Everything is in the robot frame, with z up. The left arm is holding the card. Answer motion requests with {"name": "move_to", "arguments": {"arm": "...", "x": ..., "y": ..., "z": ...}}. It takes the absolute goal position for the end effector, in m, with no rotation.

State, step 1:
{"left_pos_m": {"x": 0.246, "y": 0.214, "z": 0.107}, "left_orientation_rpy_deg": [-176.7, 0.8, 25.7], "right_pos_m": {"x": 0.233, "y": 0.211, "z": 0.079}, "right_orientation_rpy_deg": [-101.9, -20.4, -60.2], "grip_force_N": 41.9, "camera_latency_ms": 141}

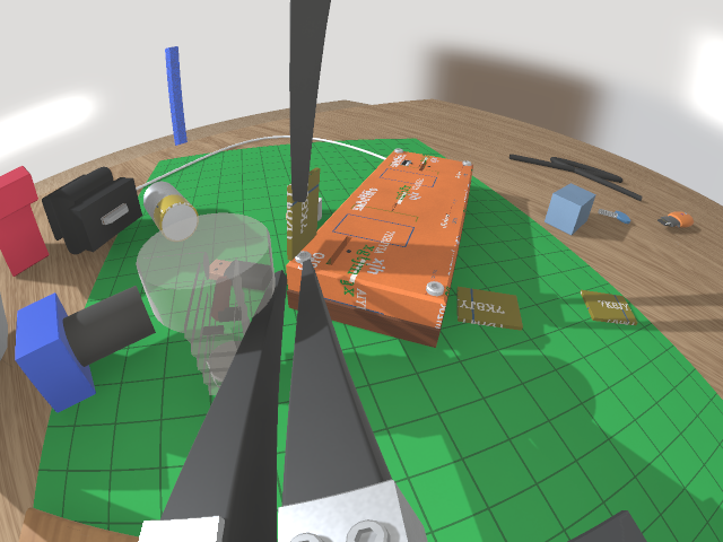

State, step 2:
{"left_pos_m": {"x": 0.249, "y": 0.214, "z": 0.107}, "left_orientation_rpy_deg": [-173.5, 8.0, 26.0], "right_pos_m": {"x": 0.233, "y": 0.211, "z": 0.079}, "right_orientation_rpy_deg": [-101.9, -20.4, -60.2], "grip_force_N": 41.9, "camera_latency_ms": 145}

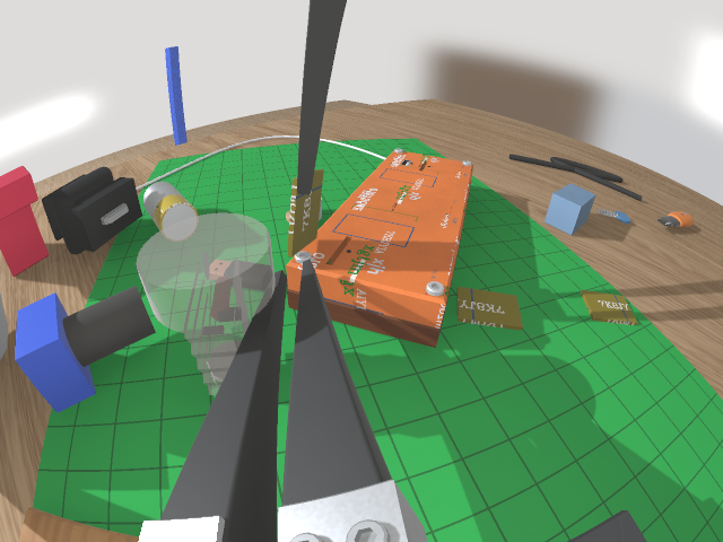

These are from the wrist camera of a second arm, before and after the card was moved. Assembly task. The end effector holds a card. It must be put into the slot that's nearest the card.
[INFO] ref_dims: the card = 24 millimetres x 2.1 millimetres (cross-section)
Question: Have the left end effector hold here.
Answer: {"name": "move_to", "arguments": {"arm": "left", "x": 0.249, "y": 0.214, "z": 0.107}}

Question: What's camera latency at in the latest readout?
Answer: 145 ms
